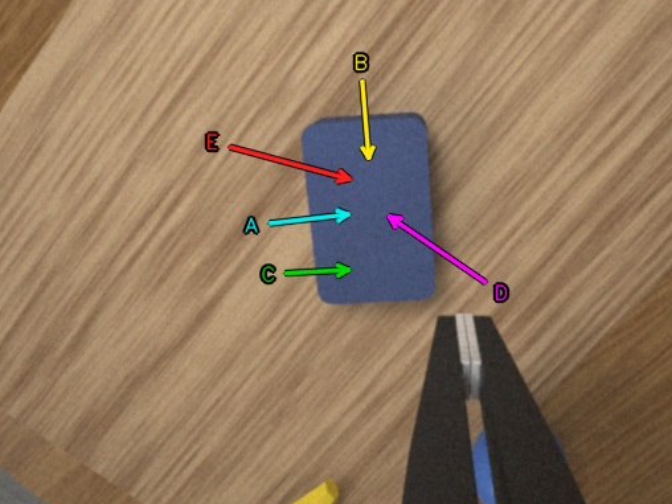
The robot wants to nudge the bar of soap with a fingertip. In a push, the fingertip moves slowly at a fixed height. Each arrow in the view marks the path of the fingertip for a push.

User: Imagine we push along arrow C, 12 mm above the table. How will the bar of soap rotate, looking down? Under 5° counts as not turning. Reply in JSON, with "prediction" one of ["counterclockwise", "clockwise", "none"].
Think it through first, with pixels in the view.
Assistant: The push goes from (285, 273) to (348, 269).
In the view, it goes mostly right.
The center of mass is at (372, 207).
The push's line passes below the center of mass.
Pushing right, below the center of mass, turns it counterclockwise.
Answer: {"prediction": "counterclockwise"}
